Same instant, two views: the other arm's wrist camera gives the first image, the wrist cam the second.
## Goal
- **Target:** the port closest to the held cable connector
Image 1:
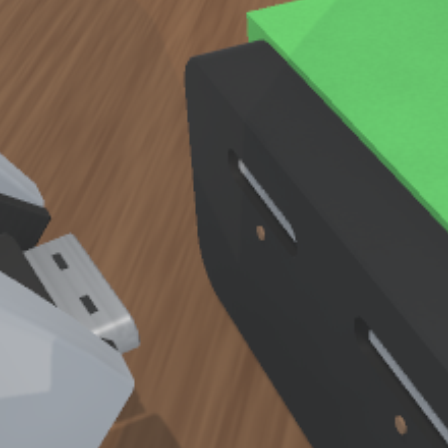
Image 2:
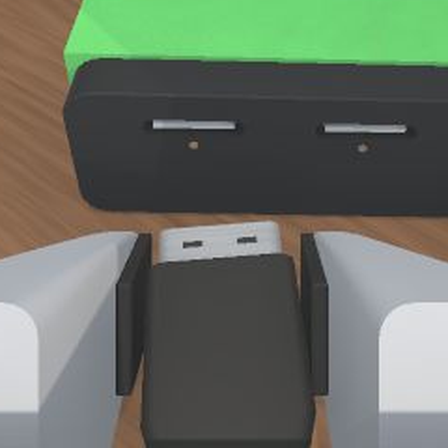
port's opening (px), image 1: [260, 200]
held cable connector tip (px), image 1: [104, 286]
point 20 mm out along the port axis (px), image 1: [120, 240]
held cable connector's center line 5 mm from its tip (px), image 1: [68, 301]
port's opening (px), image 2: [193, 128]
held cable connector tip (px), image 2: [219, 230]
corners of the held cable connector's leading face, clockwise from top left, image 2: [158, 228], [278, 219], [277, 231], [161, 241]
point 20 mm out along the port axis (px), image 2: [186, 205]
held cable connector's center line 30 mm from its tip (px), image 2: [228, 413]
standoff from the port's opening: 24.5 mm
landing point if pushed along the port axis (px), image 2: [222, 132]
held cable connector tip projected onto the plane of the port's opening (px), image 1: [280, 234]

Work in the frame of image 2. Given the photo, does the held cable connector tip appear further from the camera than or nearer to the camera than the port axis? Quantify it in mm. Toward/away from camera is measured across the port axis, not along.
further, 0.9 mm

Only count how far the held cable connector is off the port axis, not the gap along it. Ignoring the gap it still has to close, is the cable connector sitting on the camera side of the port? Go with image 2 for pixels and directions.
No

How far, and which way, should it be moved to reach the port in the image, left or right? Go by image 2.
6.7 mm left

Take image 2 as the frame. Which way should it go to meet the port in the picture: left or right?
Left

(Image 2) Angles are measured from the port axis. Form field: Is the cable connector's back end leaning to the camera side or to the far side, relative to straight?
The back end leans 4° to the far side.

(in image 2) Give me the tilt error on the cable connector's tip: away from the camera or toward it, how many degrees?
Toward the camera, 4°

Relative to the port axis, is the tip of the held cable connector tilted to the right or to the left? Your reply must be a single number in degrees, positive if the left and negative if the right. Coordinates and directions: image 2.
5

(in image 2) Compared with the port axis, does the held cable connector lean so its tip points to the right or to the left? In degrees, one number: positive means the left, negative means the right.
5

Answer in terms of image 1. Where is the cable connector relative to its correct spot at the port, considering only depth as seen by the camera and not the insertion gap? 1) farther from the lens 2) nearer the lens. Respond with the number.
2

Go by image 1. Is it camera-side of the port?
Yes.
